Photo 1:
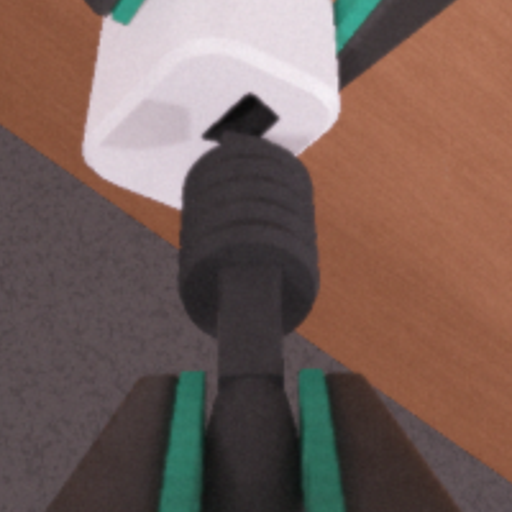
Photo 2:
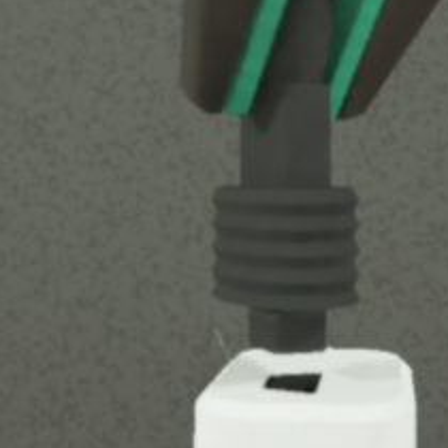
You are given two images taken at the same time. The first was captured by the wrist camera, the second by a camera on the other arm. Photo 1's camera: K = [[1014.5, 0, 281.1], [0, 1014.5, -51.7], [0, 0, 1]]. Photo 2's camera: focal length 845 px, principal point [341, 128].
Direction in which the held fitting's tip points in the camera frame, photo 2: [0.00, 1.00, -0.04]
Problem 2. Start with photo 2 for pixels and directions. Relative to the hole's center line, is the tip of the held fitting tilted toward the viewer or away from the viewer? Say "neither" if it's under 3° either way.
neither
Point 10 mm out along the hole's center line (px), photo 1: [242, 202]
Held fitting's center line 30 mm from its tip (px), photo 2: [283, 56]
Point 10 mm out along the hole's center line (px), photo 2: [294, 282]
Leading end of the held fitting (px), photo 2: [283, 347]
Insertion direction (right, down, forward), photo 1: [-0.01, -0.66, 0.75]
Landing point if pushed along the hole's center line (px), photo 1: [247, 132]
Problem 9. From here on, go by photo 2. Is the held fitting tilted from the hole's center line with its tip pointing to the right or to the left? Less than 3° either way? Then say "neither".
neither
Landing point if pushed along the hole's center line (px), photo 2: [282, 379]
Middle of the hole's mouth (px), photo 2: [292, 382]
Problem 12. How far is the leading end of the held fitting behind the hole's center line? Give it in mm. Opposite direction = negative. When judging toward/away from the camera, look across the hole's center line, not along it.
1.1
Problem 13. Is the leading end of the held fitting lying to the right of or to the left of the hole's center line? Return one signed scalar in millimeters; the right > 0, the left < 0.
-1.0
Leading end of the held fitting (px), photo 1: [246, 157]
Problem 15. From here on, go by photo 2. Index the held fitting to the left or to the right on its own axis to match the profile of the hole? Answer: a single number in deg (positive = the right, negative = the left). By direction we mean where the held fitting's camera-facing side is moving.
-35
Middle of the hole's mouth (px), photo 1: [244, 124]
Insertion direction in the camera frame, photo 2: [-0.01, 1.00, -0.06]
